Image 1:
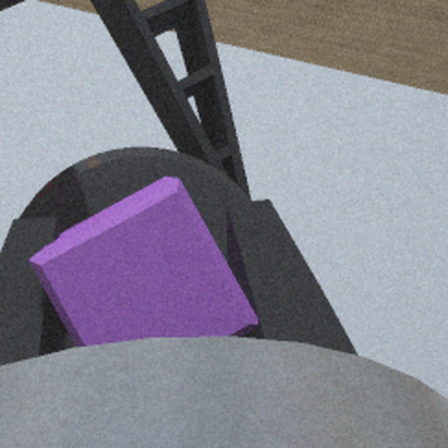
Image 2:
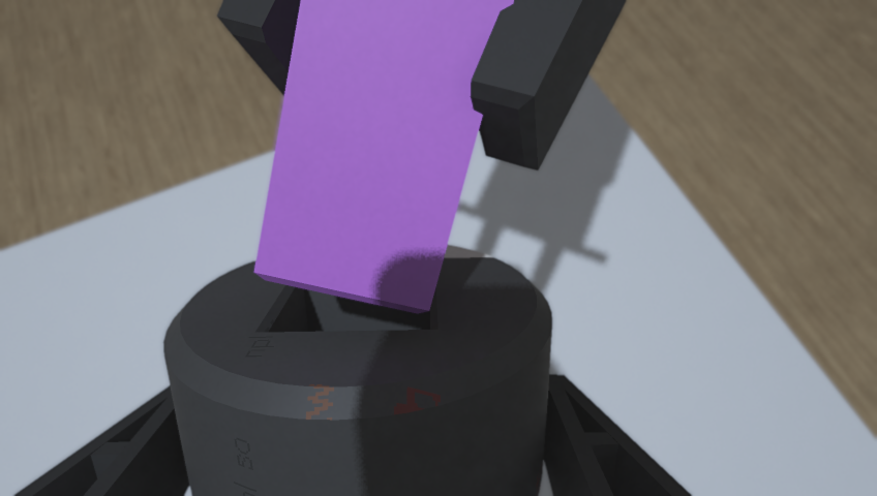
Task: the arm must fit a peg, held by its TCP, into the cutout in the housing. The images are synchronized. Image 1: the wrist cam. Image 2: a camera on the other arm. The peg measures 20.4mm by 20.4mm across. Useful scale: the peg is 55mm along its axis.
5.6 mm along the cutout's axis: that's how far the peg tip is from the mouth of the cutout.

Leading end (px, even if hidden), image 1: (143, 251)
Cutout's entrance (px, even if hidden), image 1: (150, 278)
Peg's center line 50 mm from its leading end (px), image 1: (145, 290)
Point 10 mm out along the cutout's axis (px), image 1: (163, 276)
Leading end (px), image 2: (351, 272)
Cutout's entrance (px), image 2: (358, 294)
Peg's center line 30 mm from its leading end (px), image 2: (403, 40)
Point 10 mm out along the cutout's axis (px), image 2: (353, 228)
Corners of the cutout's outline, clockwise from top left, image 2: (302, 269), (429, 267), (430, 325), (265, 328)
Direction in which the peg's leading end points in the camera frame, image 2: [-0.25, 0.93, 0.26]
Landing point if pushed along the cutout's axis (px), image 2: (353, 310)
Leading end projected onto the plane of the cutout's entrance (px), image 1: (136, 253)

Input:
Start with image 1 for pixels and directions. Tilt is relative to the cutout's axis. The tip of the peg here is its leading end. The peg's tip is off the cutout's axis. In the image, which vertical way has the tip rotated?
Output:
Up

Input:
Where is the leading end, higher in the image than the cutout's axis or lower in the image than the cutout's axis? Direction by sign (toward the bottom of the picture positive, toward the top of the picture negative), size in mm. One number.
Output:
-4.8

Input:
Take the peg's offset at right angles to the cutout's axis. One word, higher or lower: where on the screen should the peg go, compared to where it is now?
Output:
lower

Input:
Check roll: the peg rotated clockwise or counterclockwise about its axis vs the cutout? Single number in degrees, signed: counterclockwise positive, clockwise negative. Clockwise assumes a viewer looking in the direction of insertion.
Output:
1

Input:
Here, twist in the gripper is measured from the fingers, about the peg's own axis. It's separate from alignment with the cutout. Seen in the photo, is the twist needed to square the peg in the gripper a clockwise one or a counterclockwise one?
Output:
It's a clockwise twist.

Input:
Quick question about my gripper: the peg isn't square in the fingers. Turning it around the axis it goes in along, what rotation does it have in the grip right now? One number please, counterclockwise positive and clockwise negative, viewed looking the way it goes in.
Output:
24°

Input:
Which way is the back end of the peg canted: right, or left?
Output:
It's canted left.

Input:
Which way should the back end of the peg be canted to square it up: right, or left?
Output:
It should be canted right.
